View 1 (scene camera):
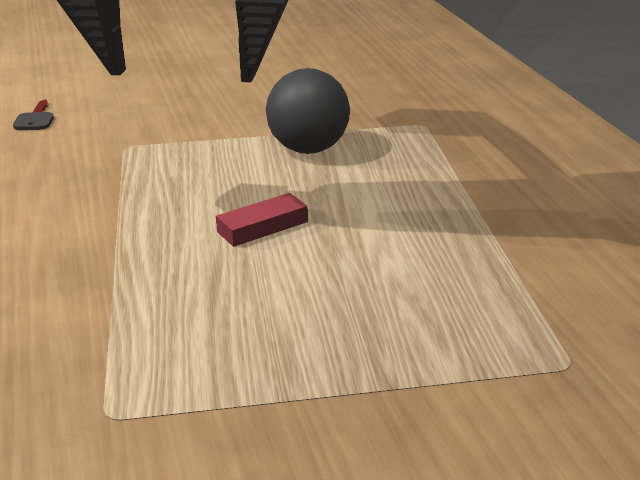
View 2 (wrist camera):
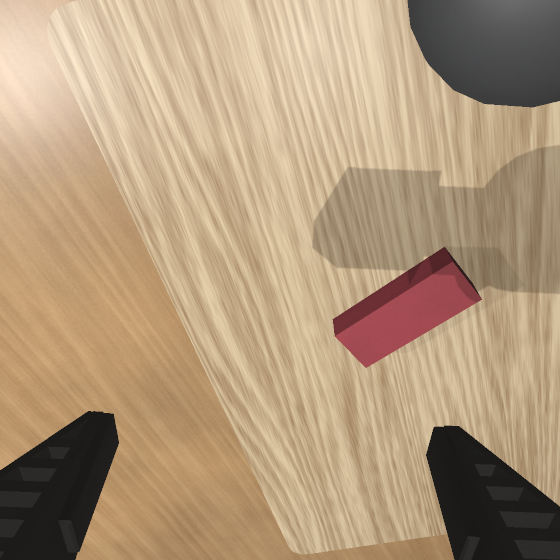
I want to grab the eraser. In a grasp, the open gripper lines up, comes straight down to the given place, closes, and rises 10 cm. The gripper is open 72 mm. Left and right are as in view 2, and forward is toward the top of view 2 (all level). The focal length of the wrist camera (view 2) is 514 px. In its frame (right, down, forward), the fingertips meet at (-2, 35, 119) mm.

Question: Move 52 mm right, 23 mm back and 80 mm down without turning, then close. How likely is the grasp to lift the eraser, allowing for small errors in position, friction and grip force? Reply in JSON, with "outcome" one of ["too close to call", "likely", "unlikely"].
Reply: {"outcome": "likely"}

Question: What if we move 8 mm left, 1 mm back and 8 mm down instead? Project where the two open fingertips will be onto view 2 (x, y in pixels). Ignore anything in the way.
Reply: (96, 404) and (388, 416)

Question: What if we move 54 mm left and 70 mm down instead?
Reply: (19, 271) and (226, 280)
